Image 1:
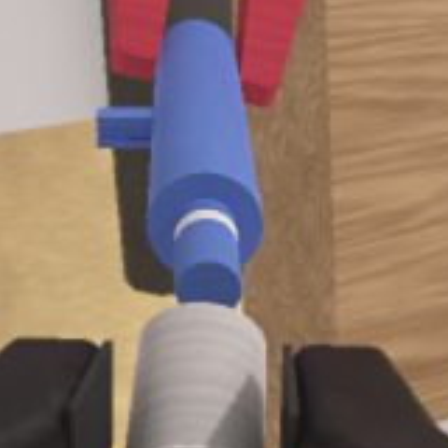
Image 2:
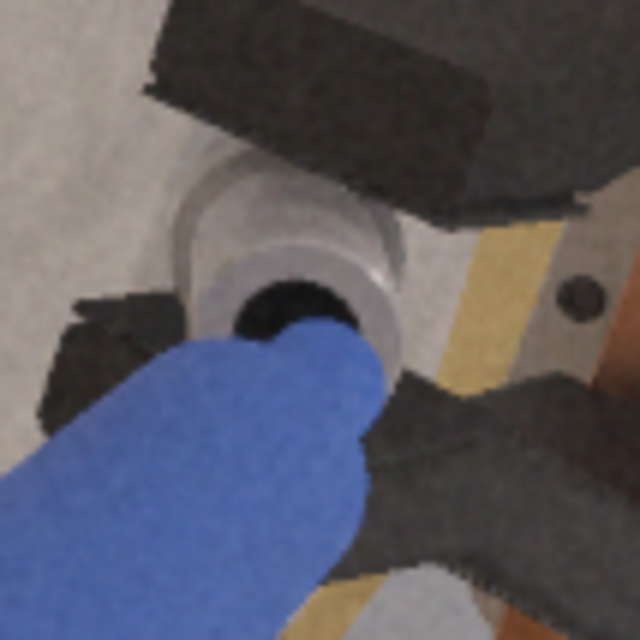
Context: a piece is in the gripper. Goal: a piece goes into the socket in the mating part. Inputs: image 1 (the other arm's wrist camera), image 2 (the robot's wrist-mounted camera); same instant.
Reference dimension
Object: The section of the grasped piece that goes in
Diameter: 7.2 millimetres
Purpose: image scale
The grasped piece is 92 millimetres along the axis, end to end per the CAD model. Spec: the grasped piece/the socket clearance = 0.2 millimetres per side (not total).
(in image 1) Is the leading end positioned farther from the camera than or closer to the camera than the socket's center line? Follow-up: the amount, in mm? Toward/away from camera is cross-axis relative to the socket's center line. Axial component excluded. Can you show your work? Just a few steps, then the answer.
Image 1: leading end at (208, 290), socket at (202, 346)
Image 2: leading end at (325, 377), socket at (296, 341)
Let g be the gap along the axis, d the offset away from image 1's camera, and s the offset to the right in image 1
s ≈ 0.3 mm
In image 1 it looks 5.8 mm out along the axis: 0.72 g - 0.69 d = 5.8
In image 2 it looks 1.4 mm across the axis (right is positive): -0.93 d + 0.37 s = 1.4
Solving: g = 6.7 mm, d = -1.4 mm
Final answer: 1.4 mm closer
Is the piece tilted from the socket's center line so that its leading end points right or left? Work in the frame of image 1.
right
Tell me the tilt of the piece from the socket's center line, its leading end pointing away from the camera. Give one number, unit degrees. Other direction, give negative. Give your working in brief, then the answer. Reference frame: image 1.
Leading end at (208, 290)
50 mm back along its center line: (200, 137)
If it were straight, that would be at (225, 35)
The difference has a component of 93.4 px farther from the camera
At about 6.12 px/mm, that's 93.4 / 6.12 = 15.3 mm
Its tail end leans asin(15.3 / 50) = 18° that way, so its leading end points closer to the camera
Final answer: -18
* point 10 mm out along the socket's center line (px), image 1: (206, 278)
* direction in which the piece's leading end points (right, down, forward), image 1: [0.10, 0.45, -0.89]
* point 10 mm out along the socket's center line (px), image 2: (303, 394)
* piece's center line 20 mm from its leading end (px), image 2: (219, 481)
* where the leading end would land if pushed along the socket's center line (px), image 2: (320, 342)
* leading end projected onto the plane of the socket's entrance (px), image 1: (205, 336)
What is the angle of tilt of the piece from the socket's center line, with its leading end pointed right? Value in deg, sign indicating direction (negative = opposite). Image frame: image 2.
18
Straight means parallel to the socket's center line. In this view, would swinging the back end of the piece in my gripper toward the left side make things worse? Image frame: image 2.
Yes
